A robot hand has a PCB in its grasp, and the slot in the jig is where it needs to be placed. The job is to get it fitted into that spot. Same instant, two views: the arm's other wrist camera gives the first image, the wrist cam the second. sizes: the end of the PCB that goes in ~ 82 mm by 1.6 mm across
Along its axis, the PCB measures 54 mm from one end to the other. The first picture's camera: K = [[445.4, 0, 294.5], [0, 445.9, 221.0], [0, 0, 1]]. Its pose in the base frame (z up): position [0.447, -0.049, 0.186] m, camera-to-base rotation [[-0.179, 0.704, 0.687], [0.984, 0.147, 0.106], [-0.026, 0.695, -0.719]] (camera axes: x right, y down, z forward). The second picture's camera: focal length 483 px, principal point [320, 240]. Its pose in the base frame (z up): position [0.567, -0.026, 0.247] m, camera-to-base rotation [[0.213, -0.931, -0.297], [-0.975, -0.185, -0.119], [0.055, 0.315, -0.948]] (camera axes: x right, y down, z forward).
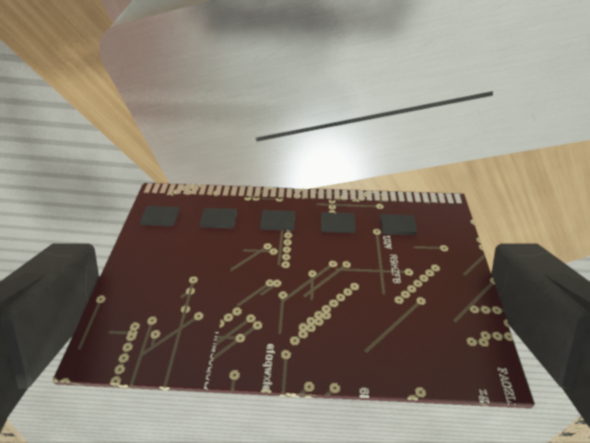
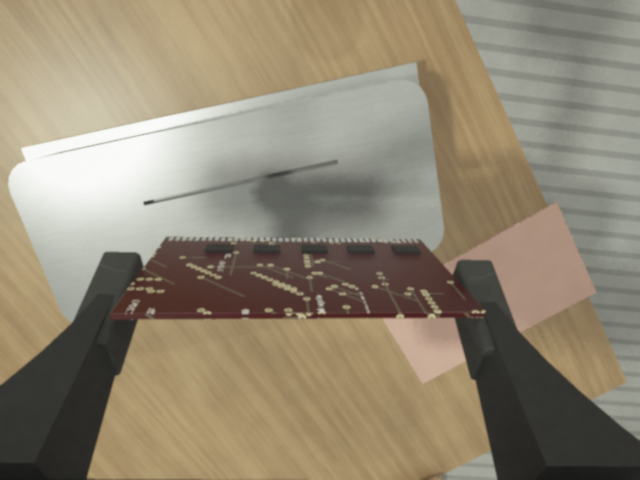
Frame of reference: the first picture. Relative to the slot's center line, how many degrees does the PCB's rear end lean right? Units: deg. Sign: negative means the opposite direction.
-1
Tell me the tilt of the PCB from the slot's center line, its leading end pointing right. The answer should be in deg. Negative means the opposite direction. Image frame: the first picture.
1
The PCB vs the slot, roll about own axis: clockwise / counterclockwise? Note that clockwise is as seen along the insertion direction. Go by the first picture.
Clockwise
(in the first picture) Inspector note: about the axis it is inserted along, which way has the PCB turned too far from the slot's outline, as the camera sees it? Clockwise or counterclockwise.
clockwise
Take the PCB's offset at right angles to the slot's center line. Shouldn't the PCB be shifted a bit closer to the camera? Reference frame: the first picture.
No
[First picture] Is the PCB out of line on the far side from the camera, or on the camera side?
On the camera side, 11.2 mm.
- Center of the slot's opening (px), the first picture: [368, 117]
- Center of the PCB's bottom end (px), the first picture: [301, 189]
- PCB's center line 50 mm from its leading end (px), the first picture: [290, 373]
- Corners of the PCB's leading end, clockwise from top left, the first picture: [150, 182], [456, 192], [455, 197], [151, 187]
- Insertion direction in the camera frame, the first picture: [0.03, -0.69, 0.72]
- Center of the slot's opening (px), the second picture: [240, 182]
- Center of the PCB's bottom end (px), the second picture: [295, 240]
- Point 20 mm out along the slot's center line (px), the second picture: [234, 193]
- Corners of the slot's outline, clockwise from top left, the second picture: [146, 200], [333, 160], [334, 164], [147, 205]
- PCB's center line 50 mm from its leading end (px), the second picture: [303, 308]
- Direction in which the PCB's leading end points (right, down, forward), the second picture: [-0.08, -0.31, 0.95]
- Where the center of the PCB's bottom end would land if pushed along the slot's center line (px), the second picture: [294, 203]
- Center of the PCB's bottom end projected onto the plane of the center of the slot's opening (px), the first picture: [303, 95]
